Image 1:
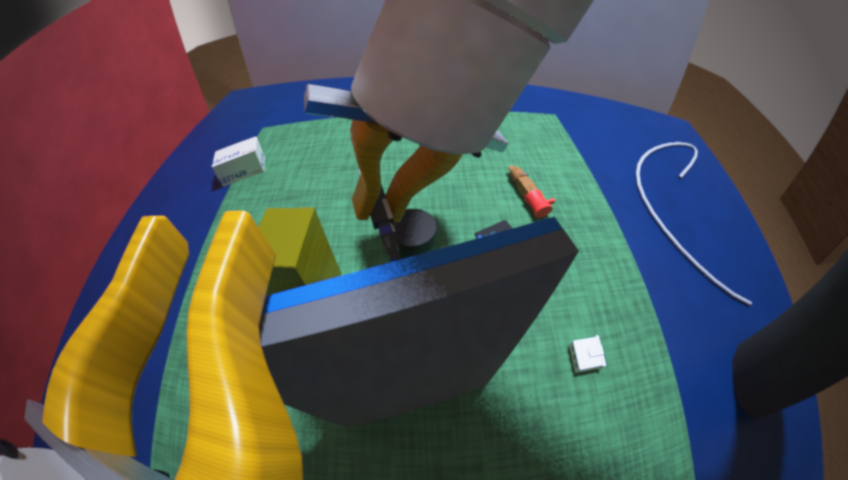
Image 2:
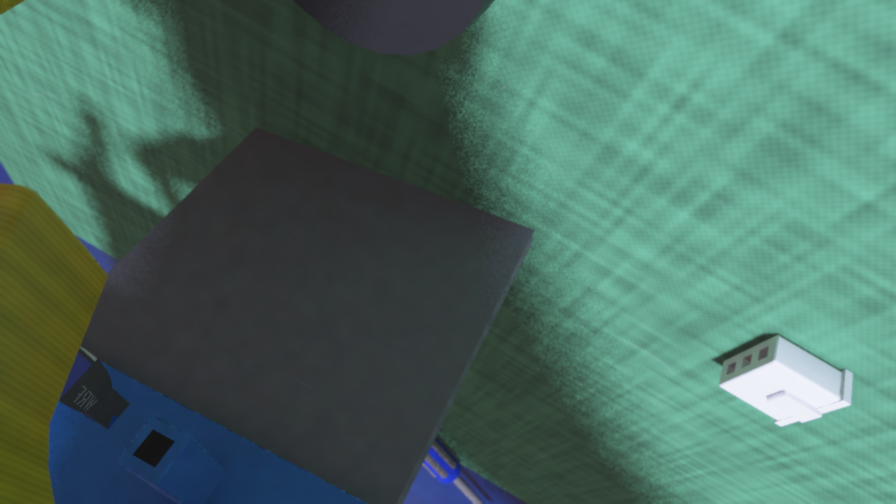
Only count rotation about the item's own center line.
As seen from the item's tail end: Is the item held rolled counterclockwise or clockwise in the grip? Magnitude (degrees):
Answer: clockwise, 26 degrees
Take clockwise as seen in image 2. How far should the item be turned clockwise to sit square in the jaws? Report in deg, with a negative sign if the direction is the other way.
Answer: -26
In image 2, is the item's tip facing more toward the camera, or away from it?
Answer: away
